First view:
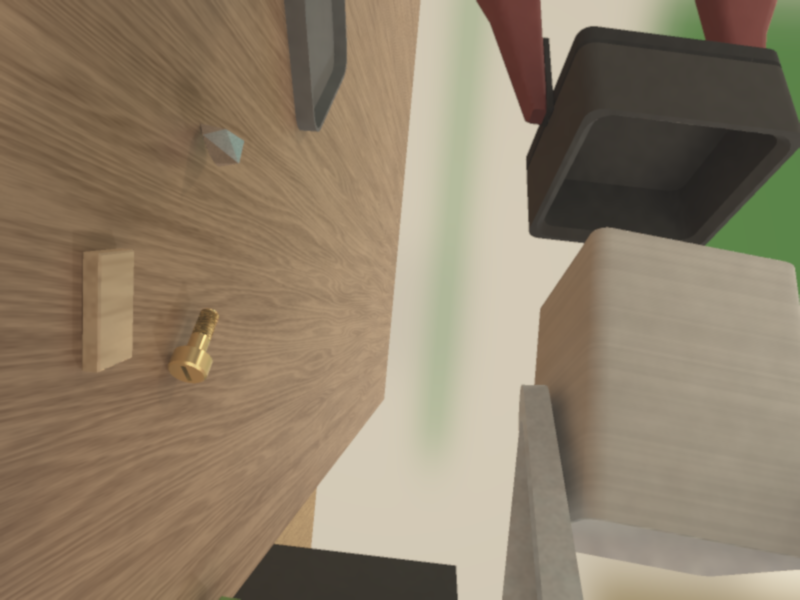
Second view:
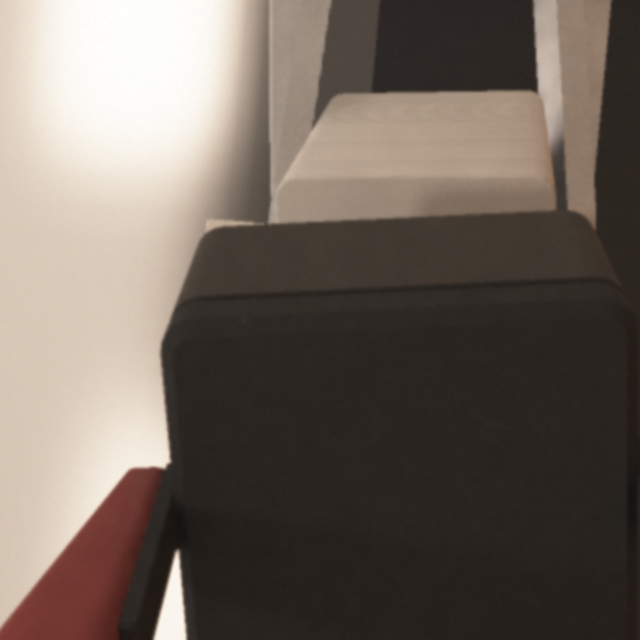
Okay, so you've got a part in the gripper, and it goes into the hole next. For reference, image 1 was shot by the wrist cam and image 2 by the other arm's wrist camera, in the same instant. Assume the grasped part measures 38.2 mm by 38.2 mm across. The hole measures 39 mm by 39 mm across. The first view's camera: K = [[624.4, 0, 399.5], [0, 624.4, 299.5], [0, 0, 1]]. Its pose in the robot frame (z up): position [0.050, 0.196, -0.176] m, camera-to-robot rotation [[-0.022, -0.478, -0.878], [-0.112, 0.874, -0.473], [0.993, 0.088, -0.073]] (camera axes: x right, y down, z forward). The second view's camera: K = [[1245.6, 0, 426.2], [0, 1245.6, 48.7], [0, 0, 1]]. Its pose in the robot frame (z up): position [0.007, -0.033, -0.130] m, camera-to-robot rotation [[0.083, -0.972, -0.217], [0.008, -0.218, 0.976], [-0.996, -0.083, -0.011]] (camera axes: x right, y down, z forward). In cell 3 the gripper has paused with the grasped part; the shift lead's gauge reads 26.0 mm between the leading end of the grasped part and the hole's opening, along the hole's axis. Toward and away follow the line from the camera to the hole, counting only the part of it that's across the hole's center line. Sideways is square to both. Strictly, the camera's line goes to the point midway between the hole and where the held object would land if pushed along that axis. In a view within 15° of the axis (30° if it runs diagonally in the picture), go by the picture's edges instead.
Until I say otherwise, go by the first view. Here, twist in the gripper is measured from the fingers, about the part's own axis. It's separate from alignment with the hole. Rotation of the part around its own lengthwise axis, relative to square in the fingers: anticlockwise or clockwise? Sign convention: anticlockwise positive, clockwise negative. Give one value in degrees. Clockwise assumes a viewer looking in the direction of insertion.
-10
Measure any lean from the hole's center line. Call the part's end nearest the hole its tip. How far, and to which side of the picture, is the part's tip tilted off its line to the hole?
6° to the right
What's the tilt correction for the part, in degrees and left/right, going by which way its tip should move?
6° left
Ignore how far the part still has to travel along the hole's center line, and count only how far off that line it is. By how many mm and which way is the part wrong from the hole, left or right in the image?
3 mm left
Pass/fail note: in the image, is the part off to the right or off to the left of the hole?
Off to the left
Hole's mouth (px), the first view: (650, 192)
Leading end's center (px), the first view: (652, 291)
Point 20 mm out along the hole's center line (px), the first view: (662, 266)
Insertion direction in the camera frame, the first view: [0.07, -0.88, 0.48]
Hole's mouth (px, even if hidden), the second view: (403, 400)
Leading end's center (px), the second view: (418, 310)
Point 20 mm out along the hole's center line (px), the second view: (399, 326)
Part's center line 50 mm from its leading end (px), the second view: (437, 199)
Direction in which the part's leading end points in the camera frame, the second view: [-0.06, 0.19, -0.98]
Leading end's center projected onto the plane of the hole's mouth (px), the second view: (425, 404)
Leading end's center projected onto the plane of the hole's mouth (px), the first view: (637, 192)
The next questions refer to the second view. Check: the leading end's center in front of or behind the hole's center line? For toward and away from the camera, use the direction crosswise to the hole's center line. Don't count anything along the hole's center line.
Behind
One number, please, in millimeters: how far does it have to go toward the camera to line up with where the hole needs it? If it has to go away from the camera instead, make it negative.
+1 mm
